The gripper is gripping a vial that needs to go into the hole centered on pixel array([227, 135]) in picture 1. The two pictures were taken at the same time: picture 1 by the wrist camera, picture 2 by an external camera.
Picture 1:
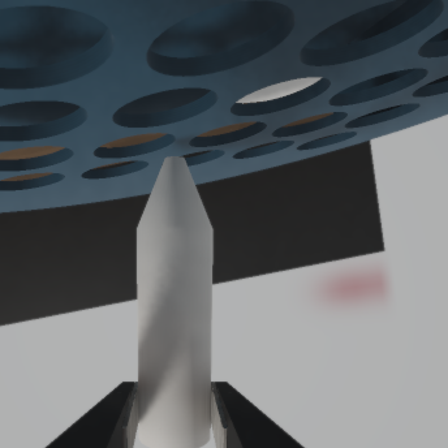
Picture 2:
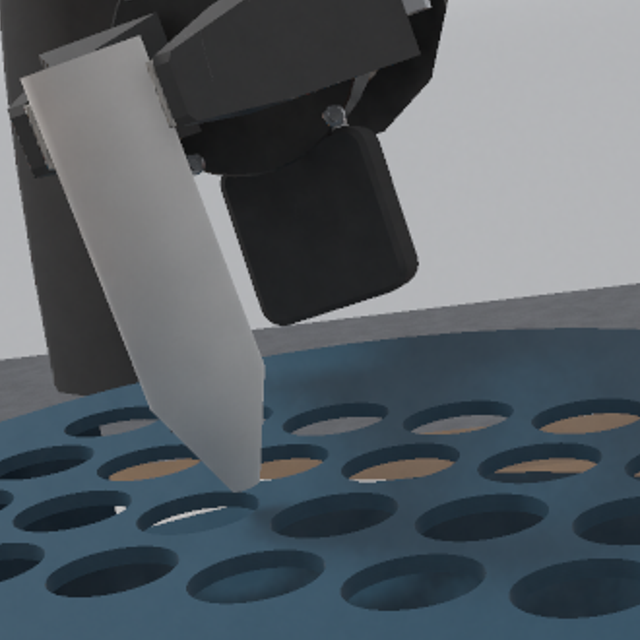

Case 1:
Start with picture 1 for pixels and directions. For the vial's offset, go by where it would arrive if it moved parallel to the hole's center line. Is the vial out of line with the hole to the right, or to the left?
left

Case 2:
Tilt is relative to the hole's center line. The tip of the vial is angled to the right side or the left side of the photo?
It is angled to the right side.

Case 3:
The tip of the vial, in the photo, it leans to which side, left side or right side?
right

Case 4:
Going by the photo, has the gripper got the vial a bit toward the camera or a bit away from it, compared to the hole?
A bit toward the camera, 8.2 mm.
